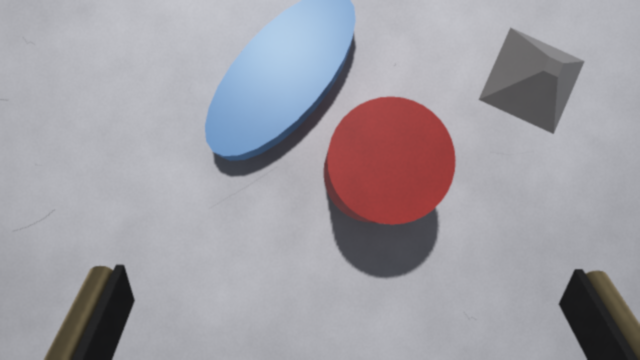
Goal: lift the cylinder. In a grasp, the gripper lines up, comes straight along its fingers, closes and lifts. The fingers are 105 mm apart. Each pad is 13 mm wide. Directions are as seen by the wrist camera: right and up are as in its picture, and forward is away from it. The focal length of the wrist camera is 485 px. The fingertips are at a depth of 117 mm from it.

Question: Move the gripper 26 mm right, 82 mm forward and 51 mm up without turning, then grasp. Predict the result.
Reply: It's held firmly, and lifts cleanly.

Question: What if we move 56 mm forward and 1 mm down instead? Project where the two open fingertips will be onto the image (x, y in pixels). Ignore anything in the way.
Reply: (192, 250) and (486, 253)

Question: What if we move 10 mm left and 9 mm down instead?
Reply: (87, 319) and (523, 322)
